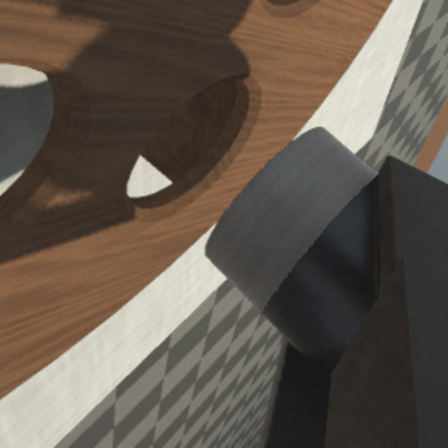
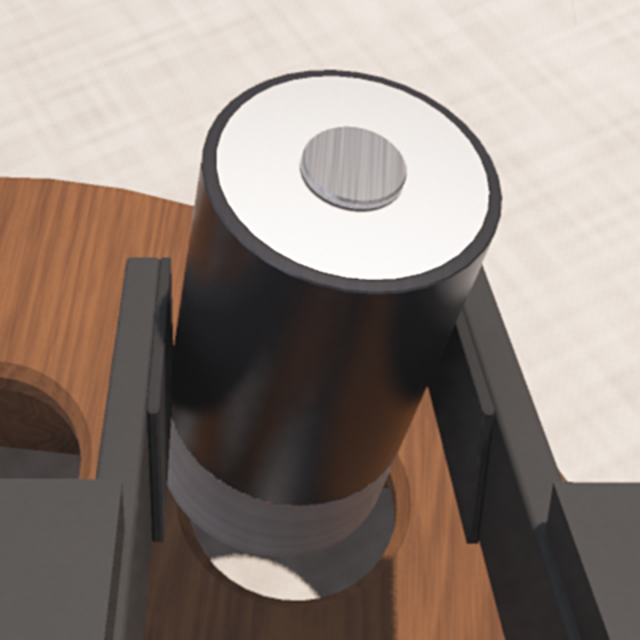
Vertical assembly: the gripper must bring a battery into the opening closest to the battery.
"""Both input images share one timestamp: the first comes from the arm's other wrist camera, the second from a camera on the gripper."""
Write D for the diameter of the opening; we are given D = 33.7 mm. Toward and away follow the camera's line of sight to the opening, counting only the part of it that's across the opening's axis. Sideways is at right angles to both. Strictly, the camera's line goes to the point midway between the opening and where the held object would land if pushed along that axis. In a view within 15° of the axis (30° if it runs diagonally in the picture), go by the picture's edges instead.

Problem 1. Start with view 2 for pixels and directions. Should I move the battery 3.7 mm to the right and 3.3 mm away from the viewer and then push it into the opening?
No. Tilt the battery's back end 6.5 degrees to the left and 3.5 degrees toward the viewer, pivoting on its tip. Then make that move, and guide it straight in.
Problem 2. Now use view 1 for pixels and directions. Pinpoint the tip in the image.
x=268, y=189
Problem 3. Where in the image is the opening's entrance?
x=200, y=148
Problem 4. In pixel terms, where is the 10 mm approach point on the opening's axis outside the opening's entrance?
x=234, y=175
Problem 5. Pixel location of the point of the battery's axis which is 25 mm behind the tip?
x=361, y=277
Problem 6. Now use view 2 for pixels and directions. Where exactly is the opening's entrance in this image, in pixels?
x=292, y=493
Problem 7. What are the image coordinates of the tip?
x=271, y=453
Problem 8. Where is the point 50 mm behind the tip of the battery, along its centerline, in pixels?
x=334, y=235
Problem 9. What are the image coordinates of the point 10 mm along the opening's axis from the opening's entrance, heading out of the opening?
x=295, y=464
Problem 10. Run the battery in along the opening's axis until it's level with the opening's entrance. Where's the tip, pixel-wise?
x=267, y=509
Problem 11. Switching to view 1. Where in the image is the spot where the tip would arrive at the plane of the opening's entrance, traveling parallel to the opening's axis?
x=199, y=135
